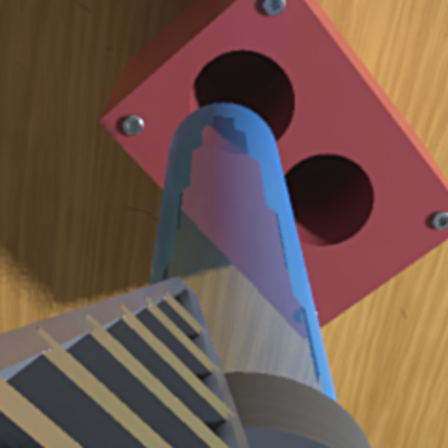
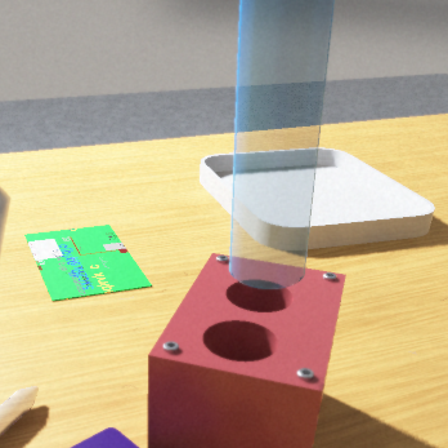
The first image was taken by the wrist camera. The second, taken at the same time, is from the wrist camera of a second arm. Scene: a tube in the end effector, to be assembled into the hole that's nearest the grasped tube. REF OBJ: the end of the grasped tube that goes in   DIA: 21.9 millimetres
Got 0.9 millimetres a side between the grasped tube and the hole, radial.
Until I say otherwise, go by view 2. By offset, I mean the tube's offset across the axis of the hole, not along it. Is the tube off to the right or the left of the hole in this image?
The right
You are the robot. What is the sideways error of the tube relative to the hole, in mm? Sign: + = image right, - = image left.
+5.7 mm
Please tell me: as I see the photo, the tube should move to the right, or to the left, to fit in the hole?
To the left
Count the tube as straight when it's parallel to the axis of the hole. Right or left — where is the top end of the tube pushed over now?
It is pushed over to the left.
